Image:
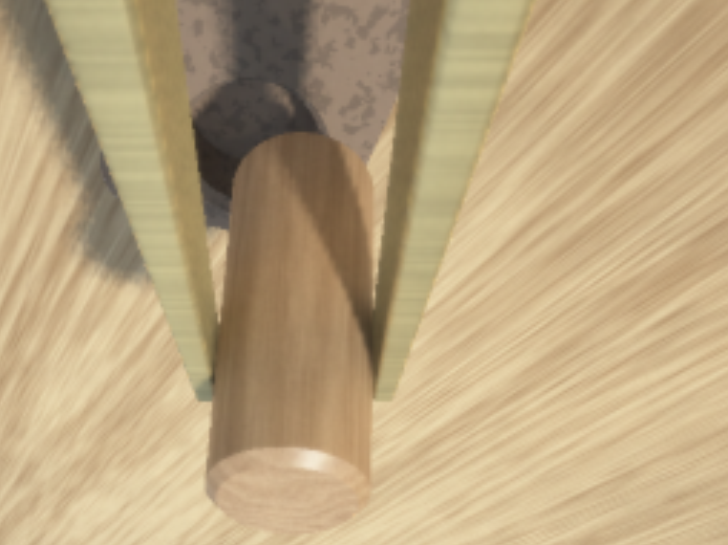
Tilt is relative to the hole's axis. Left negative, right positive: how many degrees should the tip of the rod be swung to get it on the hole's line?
-2.6°
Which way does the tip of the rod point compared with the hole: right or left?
Right
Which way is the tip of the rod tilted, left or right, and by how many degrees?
Right, 2.6 degrees
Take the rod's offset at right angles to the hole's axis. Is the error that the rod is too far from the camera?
No
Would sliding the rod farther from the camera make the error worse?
No
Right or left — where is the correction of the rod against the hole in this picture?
Left
